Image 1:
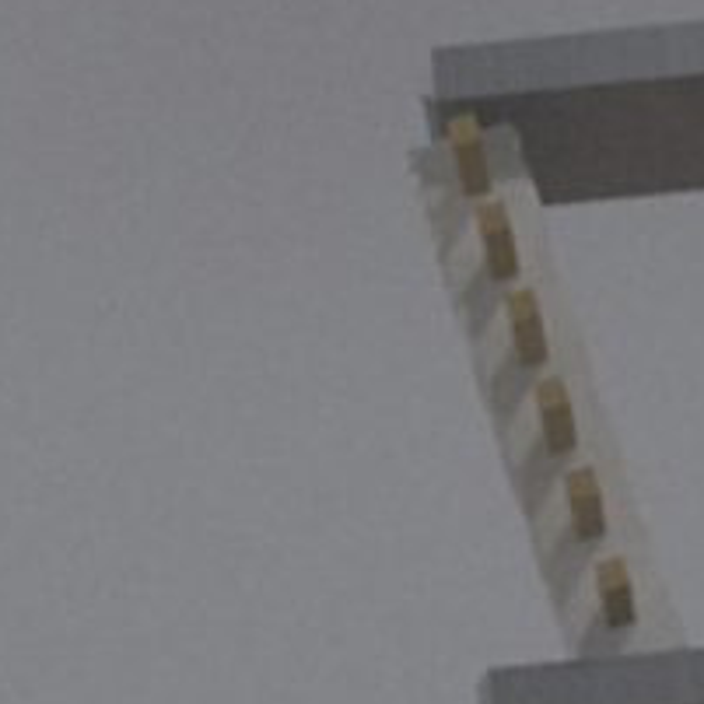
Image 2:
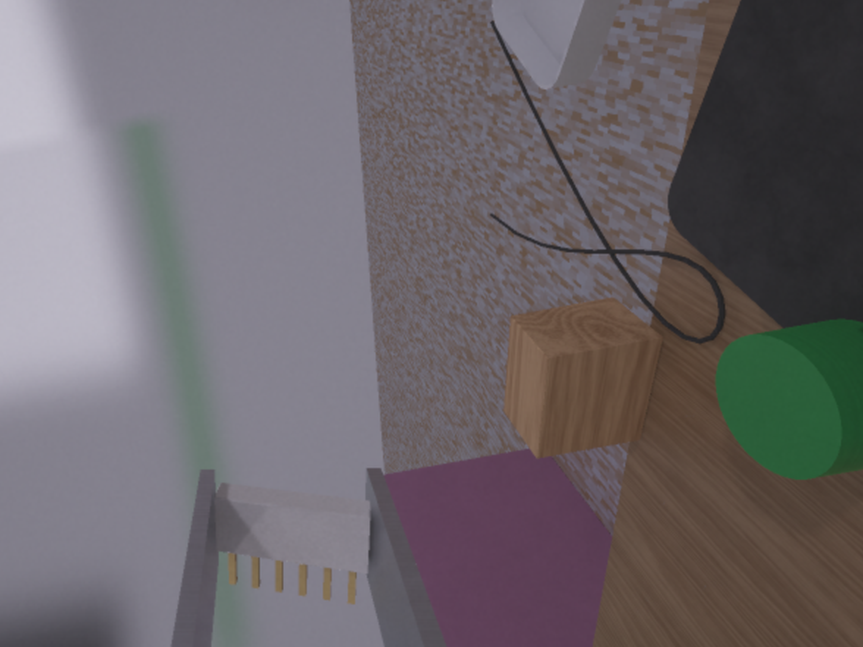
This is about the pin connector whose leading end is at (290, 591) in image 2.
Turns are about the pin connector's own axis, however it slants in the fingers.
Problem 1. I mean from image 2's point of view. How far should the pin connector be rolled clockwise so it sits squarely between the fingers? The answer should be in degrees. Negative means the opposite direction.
-12

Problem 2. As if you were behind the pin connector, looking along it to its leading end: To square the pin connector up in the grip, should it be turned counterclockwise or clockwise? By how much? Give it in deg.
12 degrees counterclockwise

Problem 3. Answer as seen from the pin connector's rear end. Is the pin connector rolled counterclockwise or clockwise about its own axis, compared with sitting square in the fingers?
clockwise

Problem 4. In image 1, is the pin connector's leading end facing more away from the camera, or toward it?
toward

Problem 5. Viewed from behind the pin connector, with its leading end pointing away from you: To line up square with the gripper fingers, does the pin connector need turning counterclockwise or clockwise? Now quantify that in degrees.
12 degrees counterclockwise
